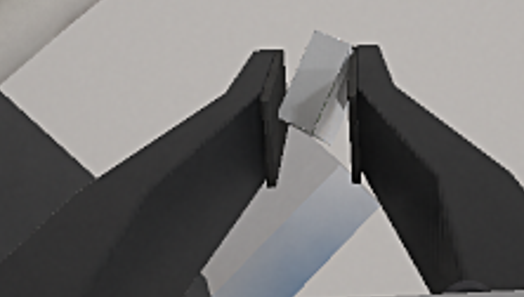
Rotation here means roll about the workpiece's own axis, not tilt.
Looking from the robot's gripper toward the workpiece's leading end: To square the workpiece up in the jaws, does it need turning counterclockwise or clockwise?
Counterclockwise
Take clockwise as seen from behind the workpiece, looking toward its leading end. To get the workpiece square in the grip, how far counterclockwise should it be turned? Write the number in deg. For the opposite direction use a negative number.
26
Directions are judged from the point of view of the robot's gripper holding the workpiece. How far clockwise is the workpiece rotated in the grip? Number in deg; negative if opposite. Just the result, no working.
26
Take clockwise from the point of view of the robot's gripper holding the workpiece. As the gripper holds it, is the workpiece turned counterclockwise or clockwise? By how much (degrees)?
26° clockwise
